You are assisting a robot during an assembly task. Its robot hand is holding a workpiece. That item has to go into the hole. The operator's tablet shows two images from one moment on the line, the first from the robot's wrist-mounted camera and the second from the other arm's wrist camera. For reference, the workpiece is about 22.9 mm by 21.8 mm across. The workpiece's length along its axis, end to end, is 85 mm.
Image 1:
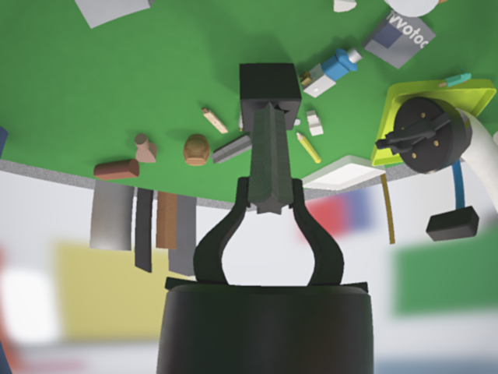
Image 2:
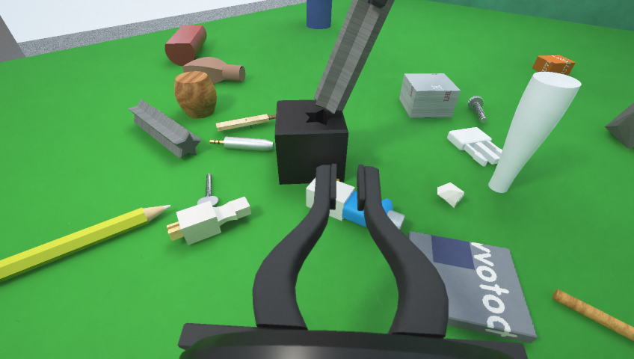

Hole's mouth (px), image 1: [276, 113]
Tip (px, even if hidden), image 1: [268, 113]
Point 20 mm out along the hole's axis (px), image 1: [278, 134]
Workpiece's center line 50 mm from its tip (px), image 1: [269, 158]
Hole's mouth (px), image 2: [319, 117]
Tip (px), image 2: [326, 106]
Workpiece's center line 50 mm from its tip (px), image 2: [358, 33]
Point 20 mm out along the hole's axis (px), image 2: [319, 89]
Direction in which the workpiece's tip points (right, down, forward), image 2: [-0.37, 0.77, 0.52]
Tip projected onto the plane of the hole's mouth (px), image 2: [326, 112]
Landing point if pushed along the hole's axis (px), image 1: [268, 109]
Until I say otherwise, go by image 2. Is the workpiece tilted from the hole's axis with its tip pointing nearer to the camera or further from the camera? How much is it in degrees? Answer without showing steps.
Nearer, 7 degrees
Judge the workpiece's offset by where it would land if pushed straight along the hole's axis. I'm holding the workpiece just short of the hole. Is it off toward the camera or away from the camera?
It's off away from the camera.
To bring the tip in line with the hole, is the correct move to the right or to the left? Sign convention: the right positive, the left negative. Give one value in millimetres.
-5
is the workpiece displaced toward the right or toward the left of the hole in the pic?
toward the right
